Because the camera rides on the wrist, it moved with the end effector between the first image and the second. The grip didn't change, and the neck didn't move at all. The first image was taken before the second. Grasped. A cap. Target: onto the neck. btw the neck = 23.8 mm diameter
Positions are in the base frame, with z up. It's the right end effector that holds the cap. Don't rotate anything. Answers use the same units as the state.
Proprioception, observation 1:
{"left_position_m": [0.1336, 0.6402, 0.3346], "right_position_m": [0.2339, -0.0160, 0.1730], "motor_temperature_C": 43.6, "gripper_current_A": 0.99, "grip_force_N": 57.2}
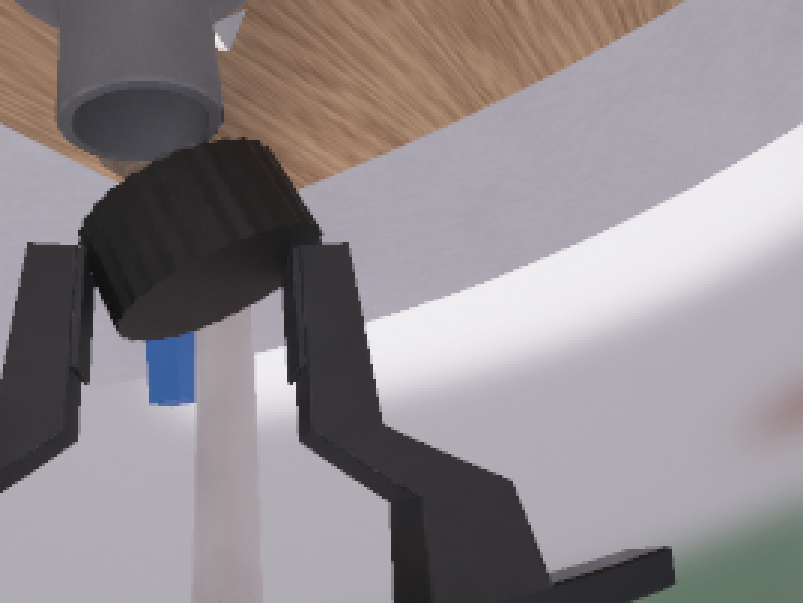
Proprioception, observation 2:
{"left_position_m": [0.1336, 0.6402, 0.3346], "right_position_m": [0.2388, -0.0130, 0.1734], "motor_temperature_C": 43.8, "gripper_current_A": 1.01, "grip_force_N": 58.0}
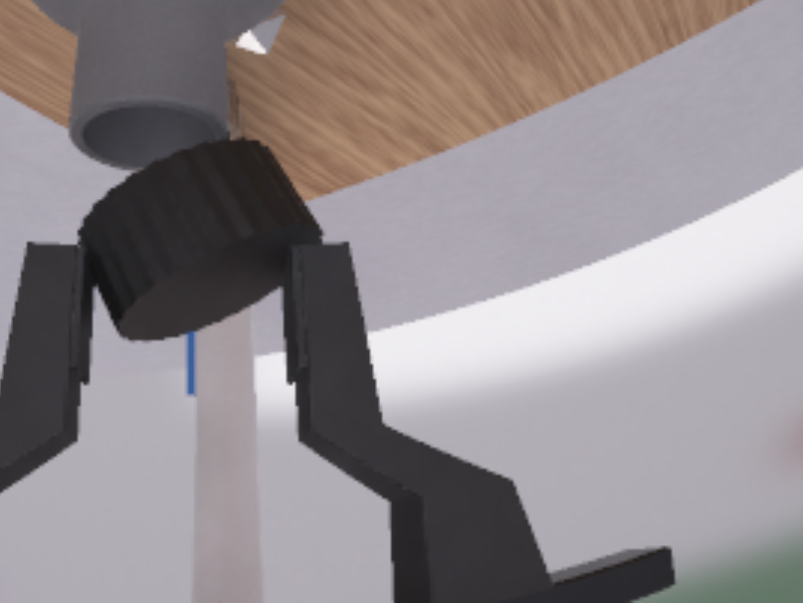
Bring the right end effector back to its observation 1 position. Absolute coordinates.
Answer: [0.2339, -0.0160, 0.1730]

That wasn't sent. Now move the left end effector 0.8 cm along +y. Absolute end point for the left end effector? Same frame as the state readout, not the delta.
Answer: [0.1336, 0.6482, 0.3346]

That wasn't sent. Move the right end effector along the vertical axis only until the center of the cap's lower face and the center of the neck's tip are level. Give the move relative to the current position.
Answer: [0.0000, 0.0000, -0.0101]
